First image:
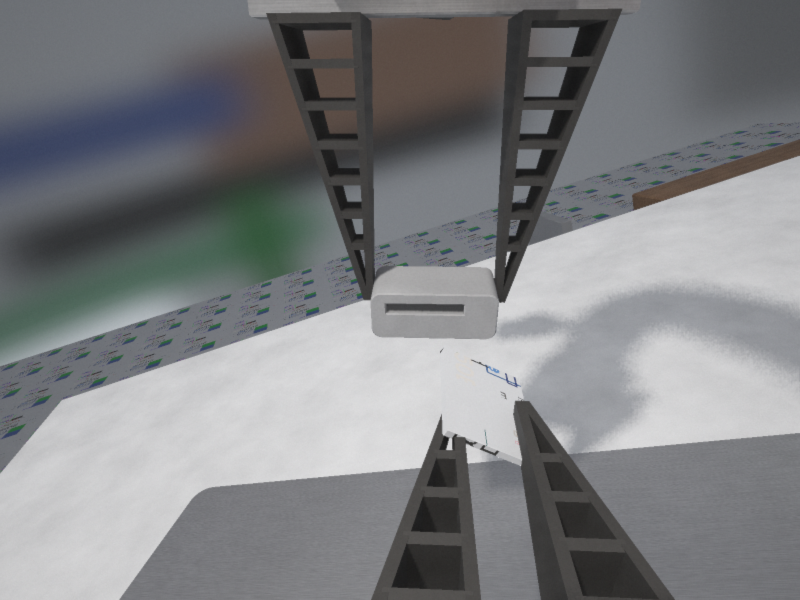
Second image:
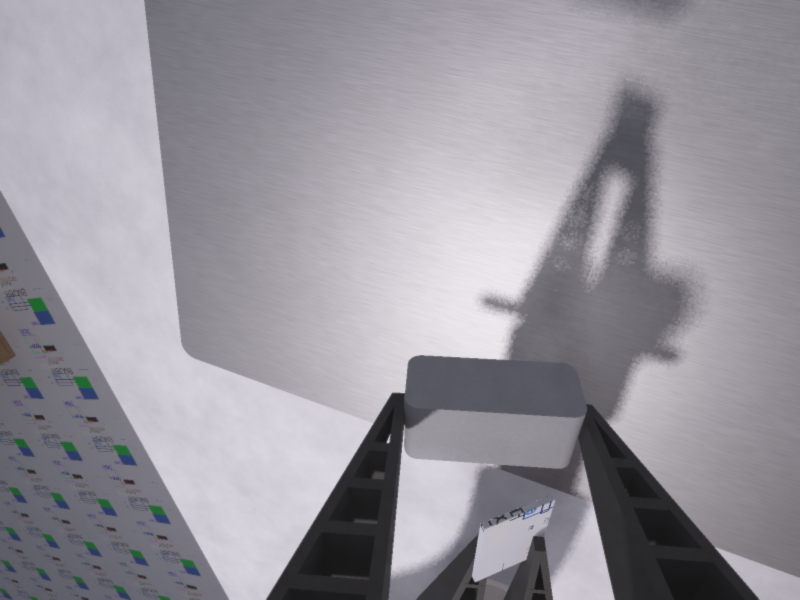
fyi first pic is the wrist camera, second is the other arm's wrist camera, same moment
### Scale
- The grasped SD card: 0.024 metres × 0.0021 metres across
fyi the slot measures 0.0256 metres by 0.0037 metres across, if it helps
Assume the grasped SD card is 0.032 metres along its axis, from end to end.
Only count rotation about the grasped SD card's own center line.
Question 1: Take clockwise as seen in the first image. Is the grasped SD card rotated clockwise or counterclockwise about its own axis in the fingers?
Clockwise
